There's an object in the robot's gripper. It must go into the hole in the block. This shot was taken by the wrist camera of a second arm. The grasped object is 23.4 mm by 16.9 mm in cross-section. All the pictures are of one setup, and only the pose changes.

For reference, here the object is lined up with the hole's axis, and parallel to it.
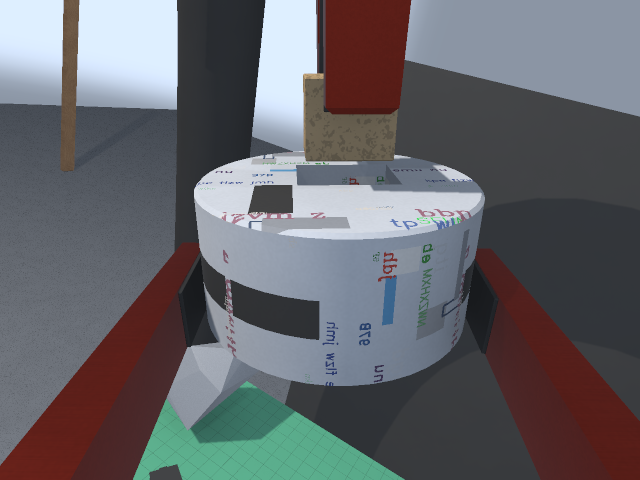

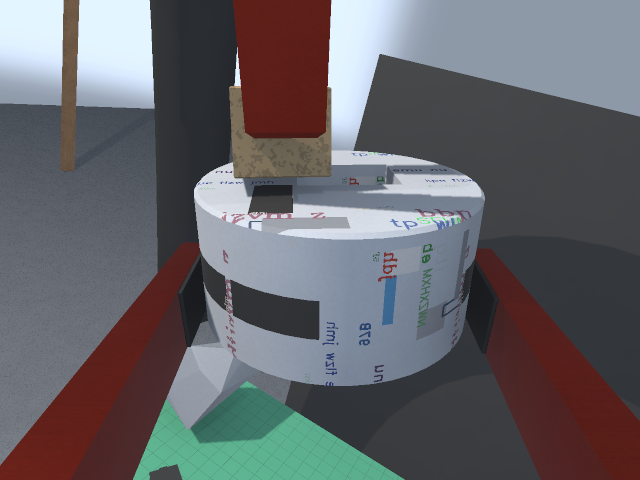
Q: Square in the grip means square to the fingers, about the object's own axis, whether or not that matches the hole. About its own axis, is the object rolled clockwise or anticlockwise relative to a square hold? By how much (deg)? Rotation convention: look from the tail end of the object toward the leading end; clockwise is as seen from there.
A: 4° anticlockwise
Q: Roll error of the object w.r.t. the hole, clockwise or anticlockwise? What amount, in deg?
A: 4° anticlockwise
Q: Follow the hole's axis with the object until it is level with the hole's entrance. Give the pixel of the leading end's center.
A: (281, 185)
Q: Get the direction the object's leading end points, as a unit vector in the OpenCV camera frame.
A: [0.00, 0.97, 0.25]
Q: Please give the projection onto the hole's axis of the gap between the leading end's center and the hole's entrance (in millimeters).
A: 3.1

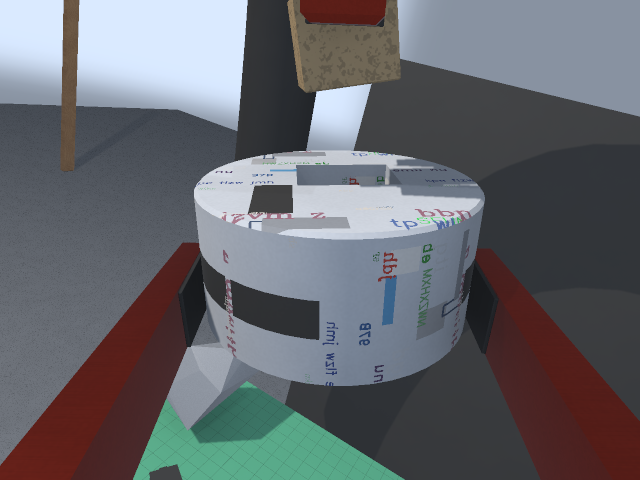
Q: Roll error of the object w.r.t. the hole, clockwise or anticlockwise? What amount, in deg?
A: 4° anticlockwise
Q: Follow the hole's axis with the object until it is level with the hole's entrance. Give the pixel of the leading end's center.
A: (343, 177)
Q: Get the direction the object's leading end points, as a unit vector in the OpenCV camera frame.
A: [0.12, 0.90, 0.42]
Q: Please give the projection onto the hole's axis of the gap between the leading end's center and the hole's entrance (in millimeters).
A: 24.7

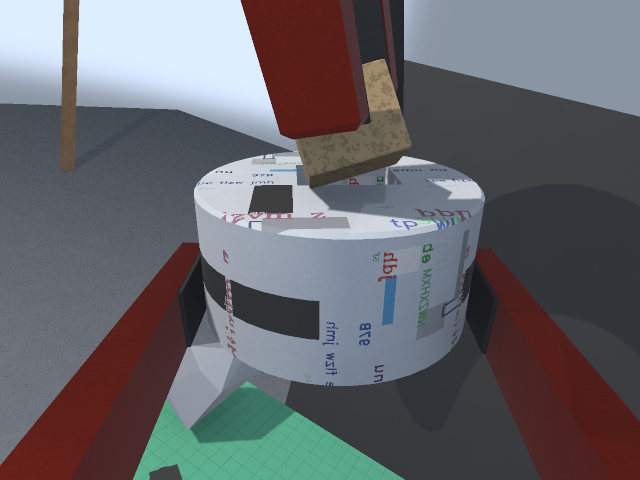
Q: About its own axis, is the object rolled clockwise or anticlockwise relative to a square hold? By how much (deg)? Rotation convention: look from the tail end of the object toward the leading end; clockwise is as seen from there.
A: 31° anticlockwise
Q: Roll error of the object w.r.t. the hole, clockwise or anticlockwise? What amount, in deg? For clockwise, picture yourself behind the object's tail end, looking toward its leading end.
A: 2° anticlockwise
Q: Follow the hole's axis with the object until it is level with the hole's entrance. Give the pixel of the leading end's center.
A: (356, 196)
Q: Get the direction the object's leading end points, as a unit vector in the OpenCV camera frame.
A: [0.29, 0.96, -0.05]
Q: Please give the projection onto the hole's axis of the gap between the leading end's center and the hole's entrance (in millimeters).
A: 6.7

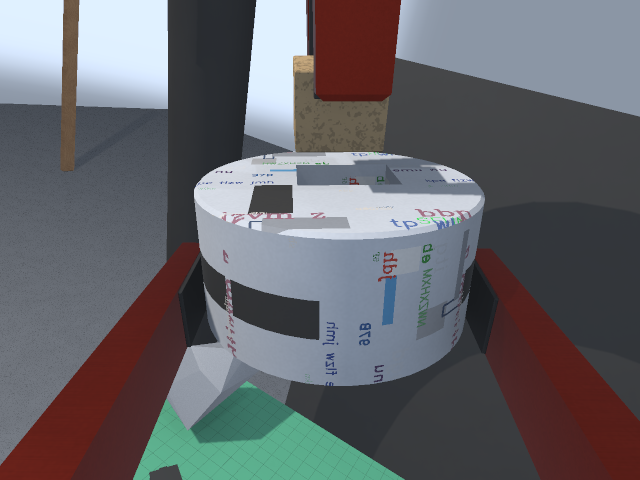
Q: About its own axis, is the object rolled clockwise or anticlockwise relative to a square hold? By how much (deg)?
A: 0°
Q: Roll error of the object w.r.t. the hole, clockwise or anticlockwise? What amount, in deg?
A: 1° anticlockwise
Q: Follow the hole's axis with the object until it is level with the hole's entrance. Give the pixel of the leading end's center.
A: (335, 172)
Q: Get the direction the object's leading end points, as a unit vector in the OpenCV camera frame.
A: [-0.03, 0.83, 0.56]
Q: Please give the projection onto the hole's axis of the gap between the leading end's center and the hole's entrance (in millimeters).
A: 9.1

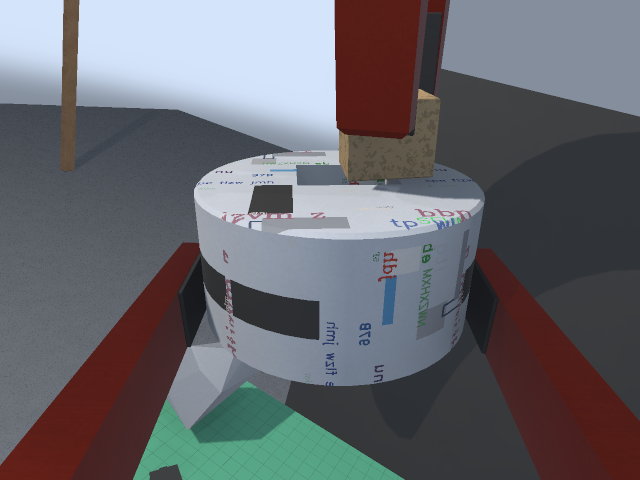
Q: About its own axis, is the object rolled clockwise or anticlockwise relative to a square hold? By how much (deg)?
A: 28° anticlockwise
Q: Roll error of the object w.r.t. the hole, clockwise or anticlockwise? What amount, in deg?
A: 2° anticlockwise
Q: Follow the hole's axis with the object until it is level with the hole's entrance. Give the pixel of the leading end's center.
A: (383, 173)
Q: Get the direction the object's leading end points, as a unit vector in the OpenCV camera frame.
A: [0.02, 0.89, 0.46]
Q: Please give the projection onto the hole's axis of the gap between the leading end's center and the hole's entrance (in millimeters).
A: 1.0

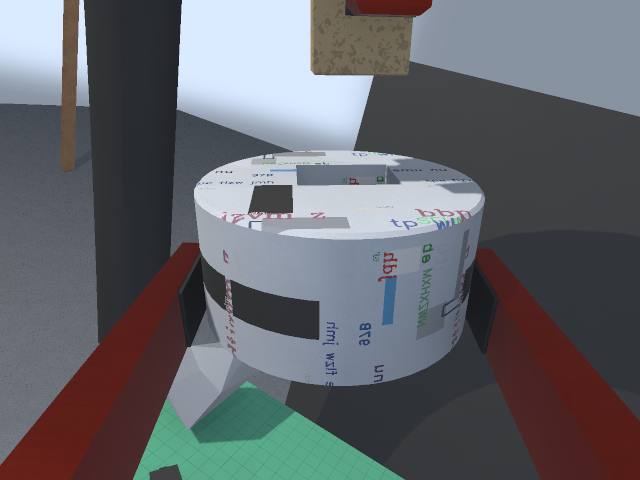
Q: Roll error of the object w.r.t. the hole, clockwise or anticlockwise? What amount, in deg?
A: 0°
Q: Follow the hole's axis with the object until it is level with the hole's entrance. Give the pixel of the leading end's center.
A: (352, 173)
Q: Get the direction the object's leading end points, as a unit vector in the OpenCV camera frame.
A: [-0.01, 0.92, 0.40]
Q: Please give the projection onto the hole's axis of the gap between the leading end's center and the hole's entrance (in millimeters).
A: 27.0

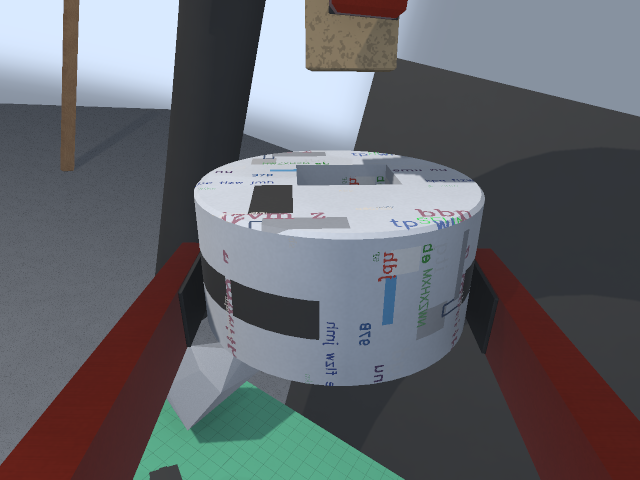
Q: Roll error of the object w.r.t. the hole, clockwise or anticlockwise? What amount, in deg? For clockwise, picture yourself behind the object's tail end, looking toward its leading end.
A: 8° clockwise
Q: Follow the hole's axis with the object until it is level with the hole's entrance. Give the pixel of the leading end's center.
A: (347, 167)
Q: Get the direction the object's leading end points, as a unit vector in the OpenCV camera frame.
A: [-0.01, 0.94, 0.33]
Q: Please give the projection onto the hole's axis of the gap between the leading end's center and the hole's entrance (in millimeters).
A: 27.3
